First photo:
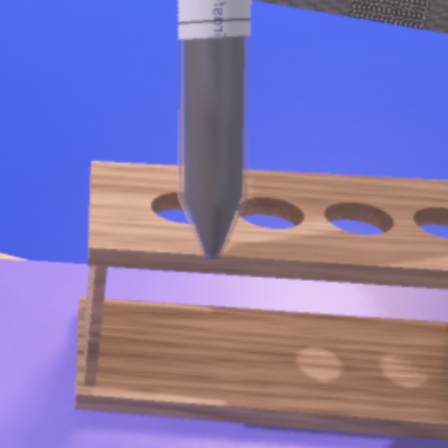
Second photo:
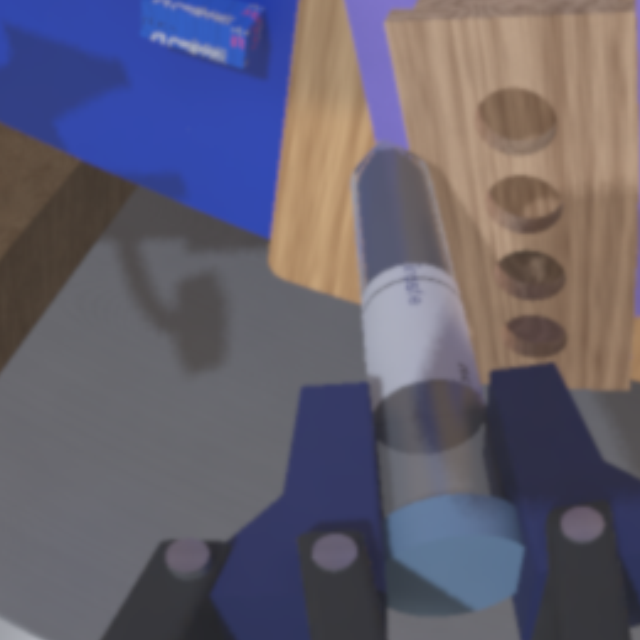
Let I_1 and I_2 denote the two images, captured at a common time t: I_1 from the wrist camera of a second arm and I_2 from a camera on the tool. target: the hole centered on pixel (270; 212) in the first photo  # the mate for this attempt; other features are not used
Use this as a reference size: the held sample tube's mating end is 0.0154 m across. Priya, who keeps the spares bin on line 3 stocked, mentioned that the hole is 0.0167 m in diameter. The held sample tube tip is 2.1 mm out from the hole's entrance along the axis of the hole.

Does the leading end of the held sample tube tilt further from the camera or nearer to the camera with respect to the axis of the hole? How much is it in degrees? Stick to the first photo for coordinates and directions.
Nearer, 19.2°
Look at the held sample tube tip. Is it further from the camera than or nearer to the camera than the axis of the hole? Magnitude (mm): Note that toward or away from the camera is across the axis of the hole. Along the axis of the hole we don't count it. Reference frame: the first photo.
Nearer, 30.3 mm
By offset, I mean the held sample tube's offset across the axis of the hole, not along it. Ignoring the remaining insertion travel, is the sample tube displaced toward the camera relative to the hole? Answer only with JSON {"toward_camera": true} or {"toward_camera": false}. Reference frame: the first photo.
{"toward_camera": true}
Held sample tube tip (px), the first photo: (212, 257)
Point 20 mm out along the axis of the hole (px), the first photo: (284, 140)
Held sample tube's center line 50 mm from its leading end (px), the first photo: (214, 38)
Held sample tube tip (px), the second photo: (384, 147)
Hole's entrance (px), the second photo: (523, 205)
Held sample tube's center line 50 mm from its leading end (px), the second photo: (410, 302)
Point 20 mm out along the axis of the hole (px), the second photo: (510, 272)
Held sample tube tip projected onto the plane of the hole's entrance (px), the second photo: (387, 141)
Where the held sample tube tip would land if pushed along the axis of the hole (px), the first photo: (211, 264)
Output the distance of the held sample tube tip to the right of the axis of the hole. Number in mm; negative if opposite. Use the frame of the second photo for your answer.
-31.7
